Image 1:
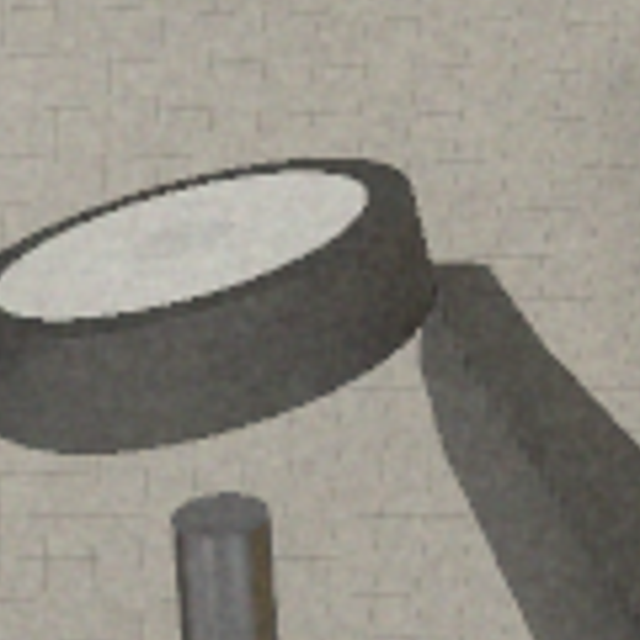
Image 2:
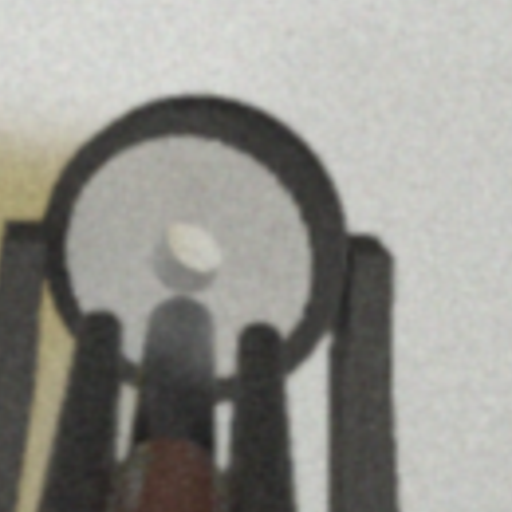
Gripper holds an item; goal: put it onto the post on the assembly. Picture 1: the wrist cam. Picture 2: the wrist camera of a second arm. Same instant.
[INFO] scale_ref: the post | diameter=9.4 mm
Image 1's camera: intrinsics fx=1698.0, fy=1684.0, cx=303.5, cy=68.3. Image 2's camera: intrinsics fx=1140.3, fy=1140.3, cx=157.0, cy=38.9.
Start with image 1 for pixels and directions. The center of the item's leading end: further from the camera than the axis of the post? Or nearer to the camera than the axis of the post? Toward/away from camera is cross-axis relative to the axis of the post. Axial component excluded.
Further
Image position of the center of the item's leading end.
(210, 346)
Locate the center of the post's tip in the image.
(220, 514)
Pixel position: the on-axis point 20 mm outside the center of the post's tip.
(206, 315)
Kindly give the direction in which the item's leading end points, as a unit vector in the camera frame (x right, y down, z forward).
[0.24, 0.95, 0.20]
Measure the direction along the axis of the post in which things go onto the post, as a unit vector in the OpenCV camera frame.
[0.06, 0.98, 0.20]
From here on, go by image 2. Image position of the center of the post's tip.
(180, 330)
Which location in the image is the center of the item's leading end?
(185, 259)
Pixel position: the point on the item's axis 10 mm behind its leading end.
(199, 238)
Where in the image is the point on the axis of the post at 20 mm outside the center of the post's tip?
(184, 276)
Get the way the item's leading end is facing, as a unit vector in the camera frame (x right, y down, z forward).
[-0.23, 0.13, -0.96]
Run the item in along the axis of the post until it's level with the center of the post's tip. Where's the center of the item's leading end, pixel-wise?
(183, 298)
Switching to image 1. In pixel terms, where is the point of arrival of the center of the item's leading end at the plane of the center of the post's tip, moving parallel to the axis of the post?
(221, 494)
